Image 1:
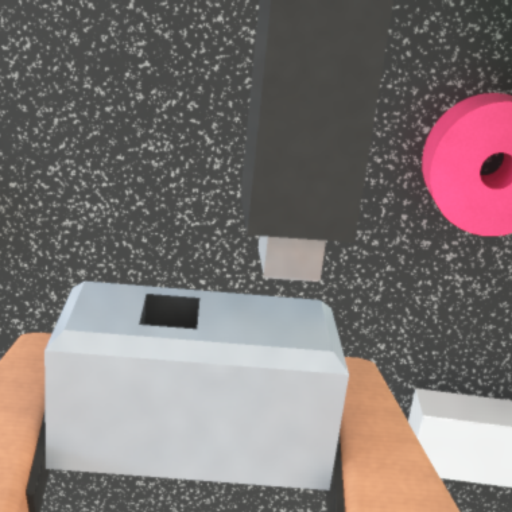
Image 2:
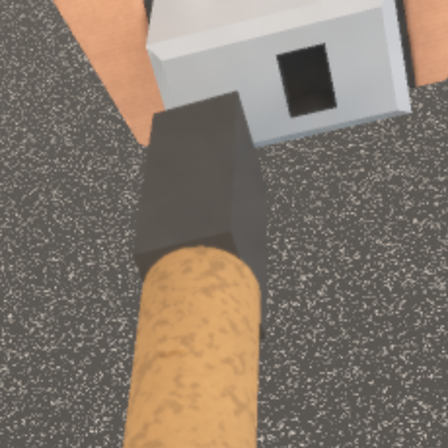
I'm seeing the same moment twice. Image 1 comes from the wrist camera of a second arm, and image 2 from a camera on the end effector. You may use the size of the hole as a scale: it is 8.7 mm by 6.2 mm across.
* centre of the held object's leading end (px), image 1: (287, 266)
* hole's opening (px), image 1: (170, 310)
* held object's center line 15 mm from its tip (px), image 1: (305, 124)
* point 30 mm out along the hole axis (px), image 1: (188, 17)
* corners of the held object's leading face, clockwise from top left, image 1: (259, 251), (308, 255), (318, 281), (264, 278)
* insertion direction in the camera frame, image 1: [-0.08, 0.89, 0.45]
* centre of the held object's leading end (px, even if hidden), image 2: (213, 131)
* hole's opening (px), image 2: (307, 81)
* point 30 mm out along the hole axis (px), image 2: (311, 209)
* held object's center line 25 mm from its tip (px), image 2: (205, 242)
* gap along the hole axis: 6.0 mm
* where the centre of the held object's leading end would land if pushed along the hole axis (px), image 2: (214, 108)
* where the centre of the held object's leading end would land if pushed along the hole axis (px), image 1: (281, 316)
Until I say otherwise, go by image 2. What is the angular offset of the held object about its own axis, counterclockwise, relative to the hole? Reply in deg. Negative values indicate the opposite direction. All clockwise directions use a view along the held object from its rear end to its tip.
2
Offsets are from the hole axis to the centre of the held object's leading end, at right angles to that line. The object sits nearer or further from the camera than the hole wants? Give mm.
Further, 3.7 mm.
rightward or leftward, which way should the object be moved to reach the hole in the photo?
rightward
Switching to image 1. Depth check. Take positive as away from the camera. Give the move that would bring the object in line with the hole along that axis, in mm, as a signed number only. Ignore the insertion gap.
-1.1
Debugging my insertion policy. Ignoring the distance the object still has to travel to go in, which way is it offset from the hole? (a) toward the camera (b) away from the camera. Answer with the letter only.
b
